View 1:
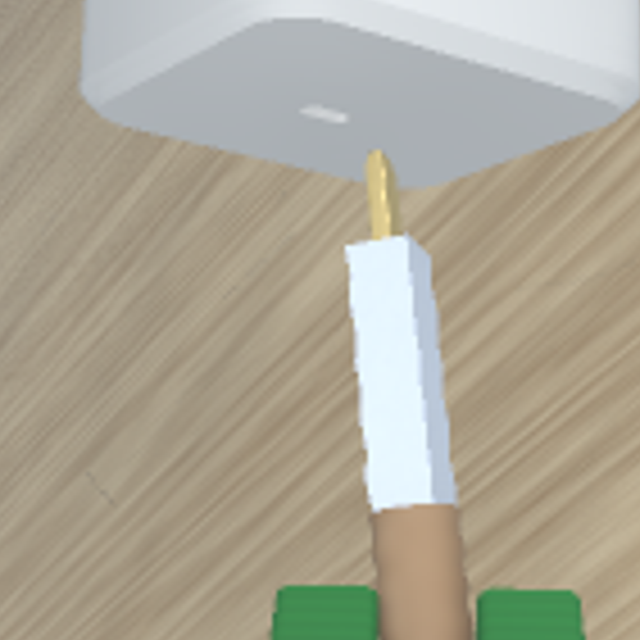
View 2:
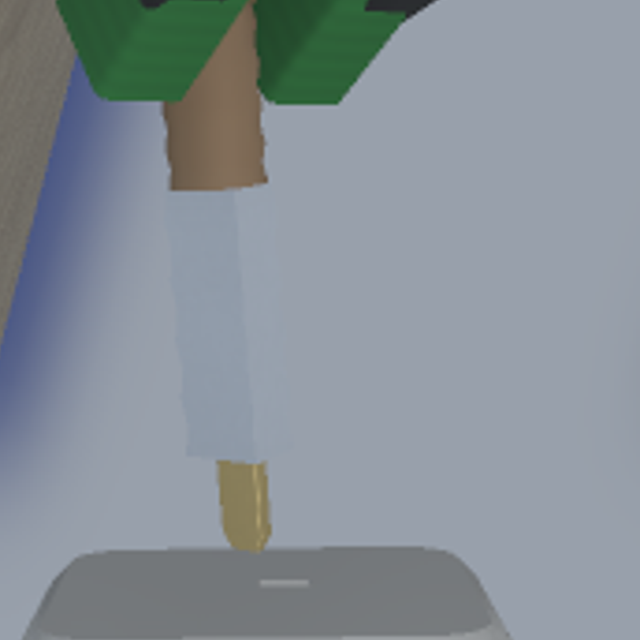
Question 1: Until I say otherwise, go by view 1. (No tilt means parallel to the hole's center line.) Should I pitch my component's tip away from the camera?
No.
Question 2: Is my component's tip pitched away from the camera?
Yes.
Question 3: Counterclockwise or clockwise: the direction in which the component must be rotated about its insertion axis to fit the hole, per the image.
counterclockwise
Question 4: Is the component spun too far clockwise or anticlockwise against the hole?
clockwise
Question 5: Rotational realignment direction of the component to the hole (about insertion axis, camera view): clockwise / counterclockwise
counterclockwise
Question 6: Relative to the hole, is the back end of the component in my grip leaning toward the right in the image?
Yes
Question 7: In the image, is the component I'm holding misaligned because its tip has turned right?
No
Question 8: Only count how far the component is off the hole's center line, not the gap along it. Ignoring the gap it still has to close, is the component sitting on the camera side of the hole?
Yes
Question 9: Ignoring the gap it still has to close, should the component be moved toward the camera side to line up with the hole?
No
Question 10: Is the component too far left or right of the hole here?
right
